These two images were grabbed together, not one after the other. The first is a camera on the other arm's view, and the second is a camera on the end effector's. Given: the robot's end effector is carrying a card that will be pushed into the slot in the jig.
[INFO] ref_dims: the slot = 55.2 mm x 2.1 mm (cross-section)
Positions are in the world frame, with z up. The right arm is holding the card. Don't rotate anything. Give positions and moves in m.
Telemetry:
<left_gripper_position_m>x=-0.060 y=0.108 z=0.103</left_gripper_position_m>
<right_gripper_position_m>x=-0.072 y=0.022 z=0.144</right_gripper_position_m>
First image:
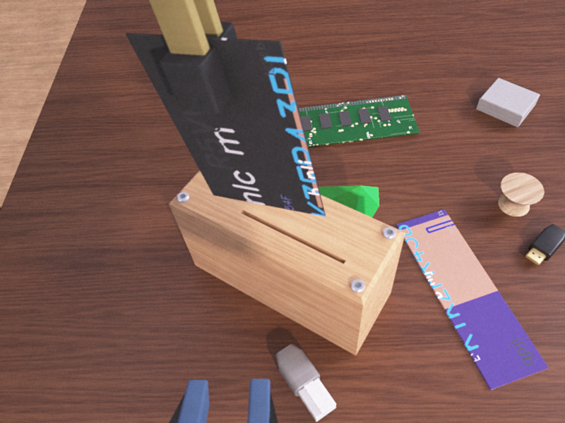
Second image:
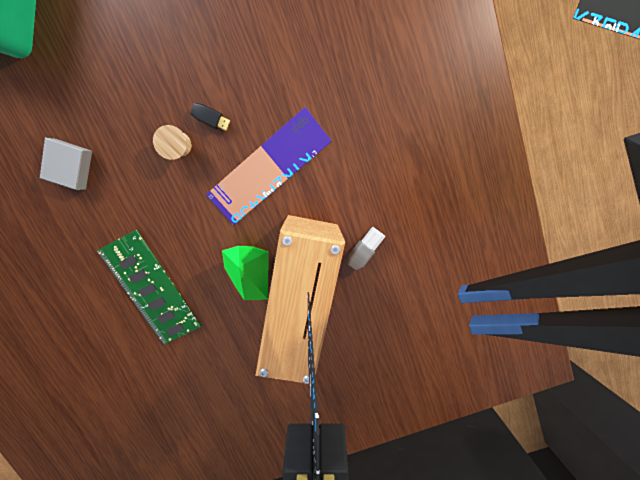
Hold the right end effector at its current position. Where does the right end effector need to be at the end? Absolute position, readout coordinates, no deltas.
x=-0.072 y=0.022 z=0.144
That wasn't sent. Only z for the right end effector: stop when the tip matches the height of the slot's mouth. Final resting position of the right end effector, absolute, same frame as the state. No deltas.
x=-0.072 y=0.022 z=0.128
